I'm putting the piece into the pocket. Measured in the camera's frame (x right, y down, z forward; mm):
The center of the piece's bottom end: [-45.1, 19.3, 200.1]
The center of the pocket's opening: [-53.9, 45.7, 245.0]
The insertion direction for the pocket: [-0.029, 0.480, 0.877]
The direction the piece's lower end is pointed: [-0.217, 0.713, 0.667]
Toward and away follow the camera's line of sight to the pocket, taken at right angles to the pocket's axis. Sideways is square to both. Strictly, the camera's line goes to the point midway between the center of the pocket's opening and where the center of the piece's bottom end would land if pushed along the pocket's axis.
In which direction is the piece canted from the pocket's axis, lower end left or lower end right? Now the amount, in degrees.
18° left
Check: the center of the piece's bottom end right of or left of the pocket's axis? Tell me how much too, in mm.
7.1 mm right
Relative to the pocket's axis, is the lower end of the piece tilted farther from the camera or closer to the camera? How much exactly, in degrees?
11° closer
